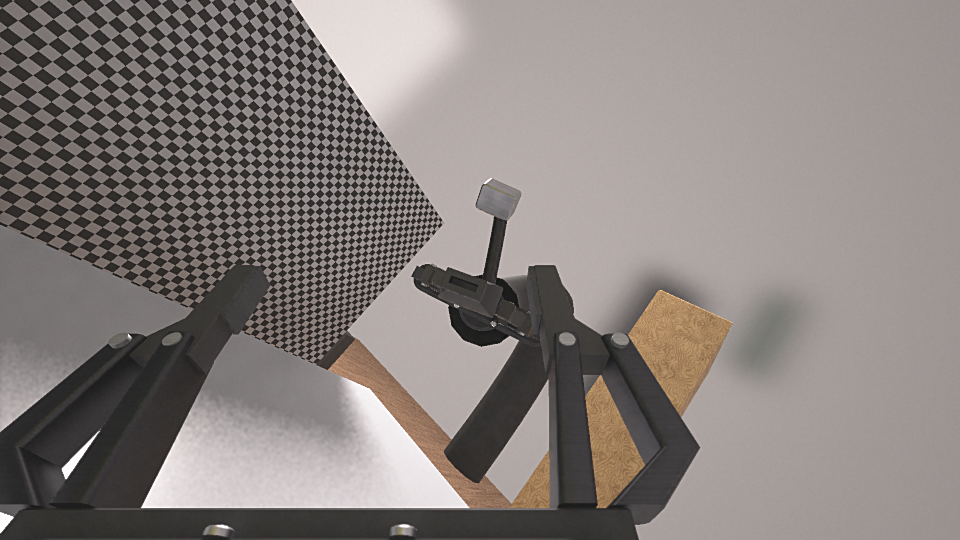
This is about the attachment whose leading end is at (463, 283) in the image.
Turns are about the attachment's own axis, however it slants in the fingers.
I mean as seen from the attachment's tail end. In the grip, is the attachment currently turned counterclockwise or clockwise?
clockwise
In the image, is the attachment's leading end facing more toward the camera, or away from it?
toward
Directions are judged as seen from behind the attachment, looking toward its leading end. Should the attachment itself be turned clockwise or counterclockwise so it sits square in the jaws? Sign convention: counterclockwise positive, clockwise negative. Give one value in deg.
6.1
